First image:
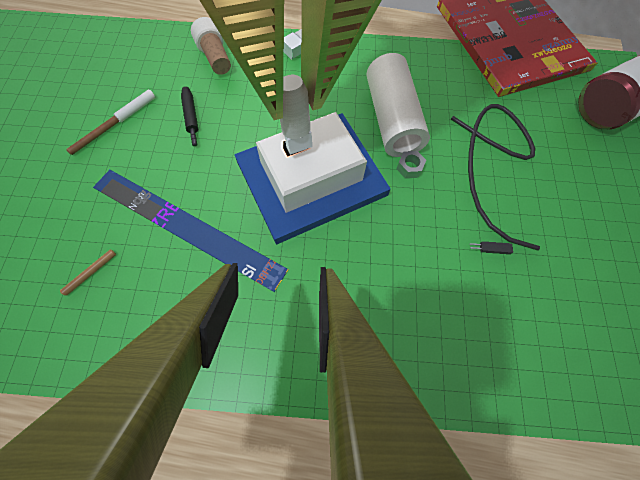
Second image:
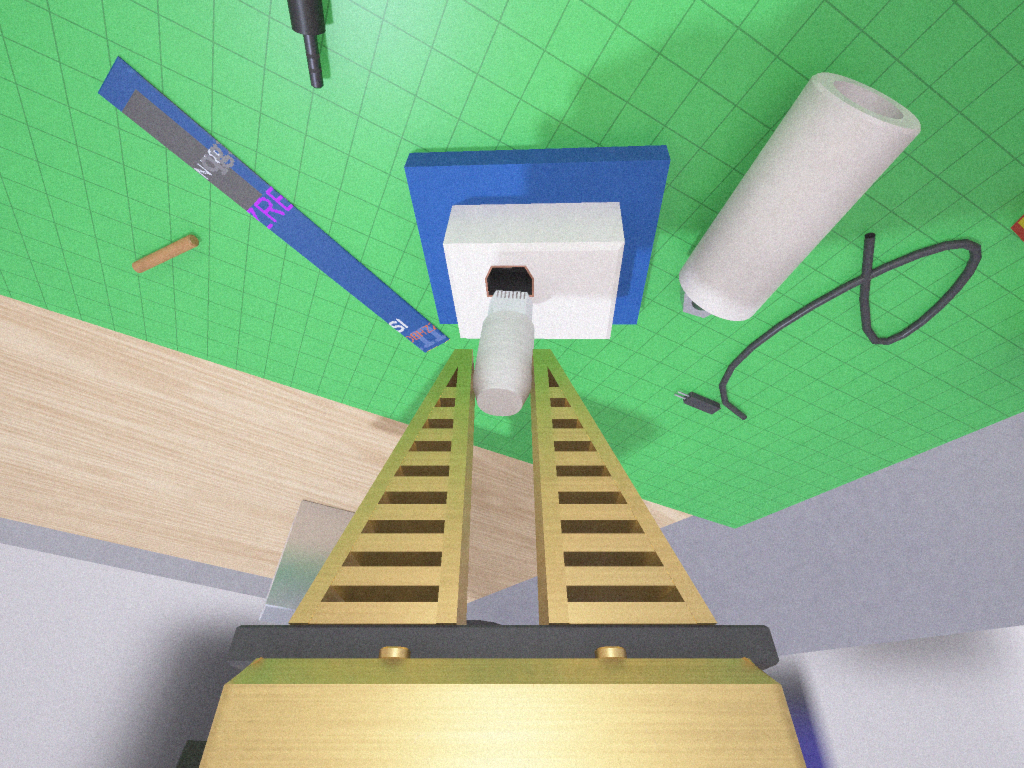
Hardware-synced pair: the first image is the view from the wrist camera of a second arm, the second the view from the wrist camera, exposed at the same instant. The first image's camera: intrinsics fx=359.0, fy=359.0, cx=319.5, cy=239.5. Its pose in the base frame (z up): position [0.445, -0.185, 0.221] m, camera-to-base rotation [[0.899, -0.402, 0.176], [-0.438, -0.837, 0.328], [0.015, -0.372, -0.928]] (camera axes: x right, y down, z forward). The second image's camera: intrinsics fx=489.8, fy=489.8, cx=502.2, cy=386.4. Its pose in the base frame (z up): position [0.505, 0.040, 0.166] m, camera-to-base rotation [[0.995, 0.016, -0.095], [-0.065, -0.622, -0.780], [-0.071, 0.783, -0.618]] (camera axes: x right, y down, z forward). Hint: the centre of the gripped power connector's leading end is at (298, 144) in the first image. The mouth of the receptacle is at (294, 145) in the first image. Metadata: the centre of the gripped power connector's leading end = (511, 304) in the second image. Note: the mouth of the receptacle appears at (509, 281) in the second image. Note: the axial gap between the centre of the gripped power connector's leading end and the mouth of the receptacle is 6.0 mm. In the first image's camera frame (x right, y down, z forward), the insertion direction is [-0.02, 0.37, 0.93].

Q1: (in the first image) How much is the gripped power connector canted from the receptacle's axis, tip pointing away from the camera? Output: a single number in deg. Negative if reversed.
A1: -5
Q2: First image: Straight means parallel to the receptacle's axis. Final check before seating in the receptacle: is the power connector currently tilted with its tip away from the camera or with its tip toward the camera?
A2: It is tilted with its tip 5° toward the camera.
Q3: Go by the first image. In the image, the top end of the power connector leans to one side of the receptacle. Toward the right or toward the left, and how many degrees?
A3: Toward the left, 2°
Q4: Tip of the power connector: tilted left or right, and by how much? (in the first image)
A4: Right by 2°
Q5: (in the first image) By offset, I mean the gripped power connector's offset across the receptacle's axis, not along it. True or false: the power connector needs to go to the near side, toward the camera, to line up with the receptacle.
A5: False
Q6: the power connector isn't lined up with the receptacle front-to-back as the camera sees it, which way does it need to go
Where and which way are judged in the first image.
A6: back, away from the camera
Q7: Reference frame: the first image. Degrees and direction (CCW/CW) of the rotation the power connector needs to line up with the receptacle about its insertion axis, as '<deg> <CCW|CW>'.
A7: 4 CCW
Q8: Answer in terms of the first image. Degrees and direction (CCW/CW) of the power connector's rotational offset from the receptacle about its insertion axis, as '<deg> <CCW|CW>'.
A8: 4 CW
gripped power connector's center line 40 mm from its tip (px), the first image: (290, 86)
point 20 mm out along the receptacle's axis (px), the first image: (292, 122)
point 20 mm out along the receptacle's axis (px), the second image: (505, 325)
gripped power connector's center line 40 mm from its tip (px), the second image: (500, 396)
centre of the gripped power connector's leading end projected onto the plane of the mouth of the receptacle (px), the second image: (512, 292)
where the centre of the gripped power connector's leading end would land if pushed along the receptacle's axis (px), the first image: (298, 150)
